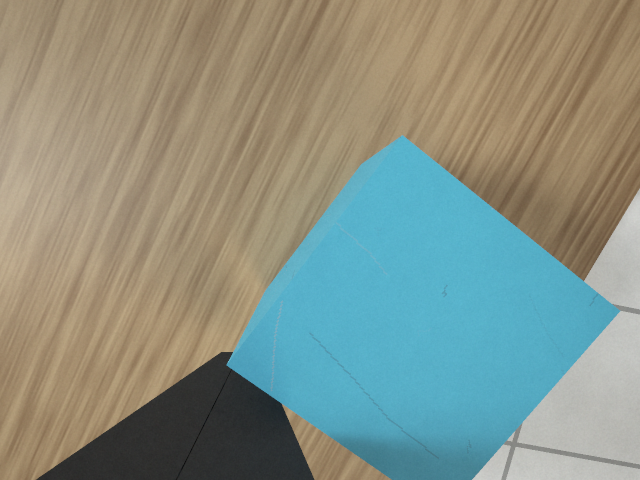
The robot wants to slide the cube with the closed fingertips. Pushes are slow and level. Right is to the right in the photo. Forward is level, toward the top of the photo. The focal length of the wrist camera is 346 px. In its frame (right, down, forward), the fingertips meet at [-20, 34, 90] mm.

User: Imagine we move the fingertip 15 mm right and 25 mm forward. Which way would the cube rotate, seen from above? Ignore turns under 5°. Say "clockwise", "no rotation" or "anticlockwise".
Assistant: clockwise

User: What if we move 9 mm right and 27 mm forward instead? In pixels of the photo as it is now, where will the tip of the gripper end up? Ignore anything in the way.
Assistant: [275, 265]

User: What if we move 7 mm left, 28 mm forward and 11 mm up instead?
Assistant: [195, 270]

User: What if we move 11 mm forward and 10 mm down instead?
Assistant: [248, 314]
